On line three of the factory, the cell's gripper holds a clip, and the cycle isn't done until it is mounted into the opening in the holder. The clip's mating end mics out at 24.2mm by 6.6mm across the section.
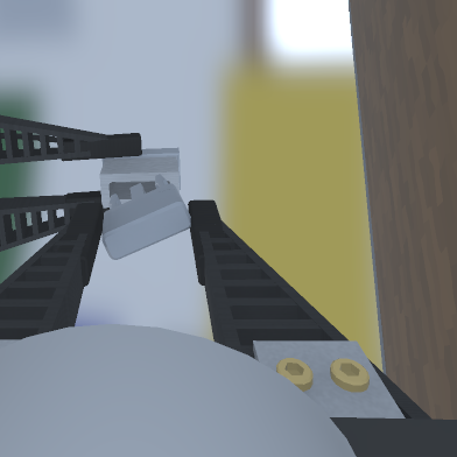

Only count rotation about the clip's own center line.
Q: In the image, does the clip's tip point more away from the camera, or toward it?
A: Away

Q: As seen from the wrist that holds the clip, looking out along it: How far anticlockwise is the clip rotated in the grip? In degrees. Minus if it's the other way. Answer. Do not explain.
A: 21

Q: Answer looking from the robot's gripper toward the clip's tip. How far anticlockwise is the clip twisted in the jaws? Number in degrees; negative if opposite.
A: 21

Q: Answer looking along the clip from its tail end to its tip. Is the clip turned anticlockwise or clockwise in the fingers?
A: Anticlockwise

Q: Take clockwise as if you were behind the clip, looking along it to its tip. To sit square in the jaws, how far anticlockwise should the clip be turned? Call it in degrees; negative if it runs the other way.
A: -21
